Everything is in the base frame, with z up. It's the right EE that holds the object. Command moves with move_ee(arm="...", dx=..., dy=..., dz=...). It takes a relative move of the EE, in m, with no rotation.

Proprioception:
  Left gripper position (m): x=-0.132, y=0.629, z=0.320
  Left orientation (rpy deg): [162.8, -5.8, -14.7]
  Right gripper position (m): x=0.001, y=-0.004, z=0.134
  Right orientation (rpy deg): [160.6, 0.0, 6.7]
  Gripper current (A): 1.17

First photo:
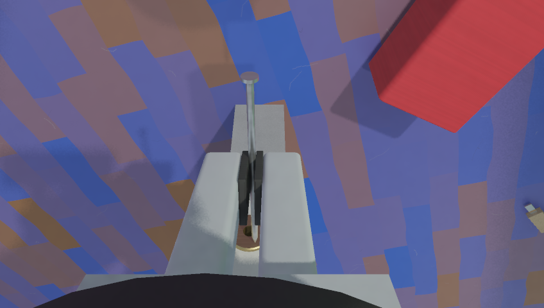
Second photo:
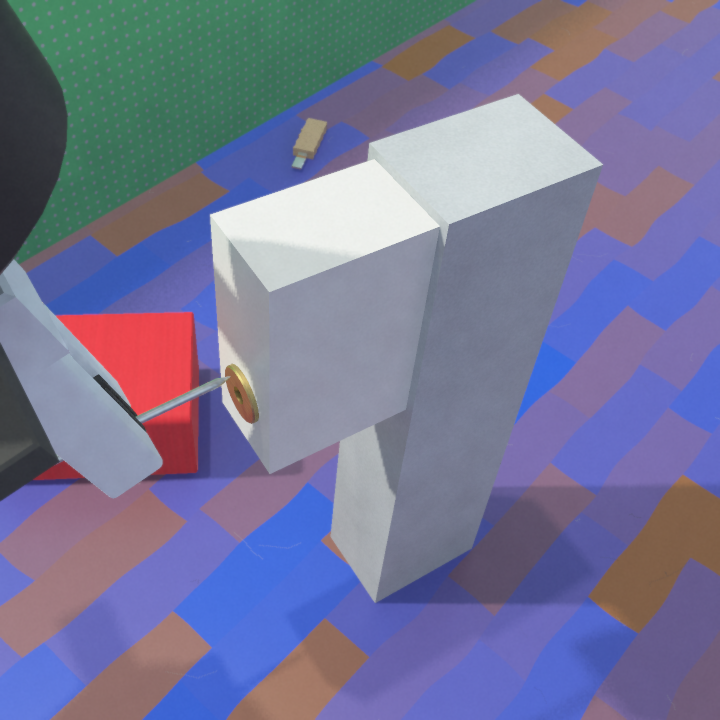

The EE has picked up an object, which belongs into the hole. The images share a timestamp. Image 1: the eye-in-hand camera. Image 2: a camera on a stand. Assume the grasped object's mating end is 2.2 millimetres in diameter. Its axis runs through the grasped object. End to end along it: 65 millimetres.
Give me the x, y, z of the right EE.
x=0.001, y=-0.004, z=0.134
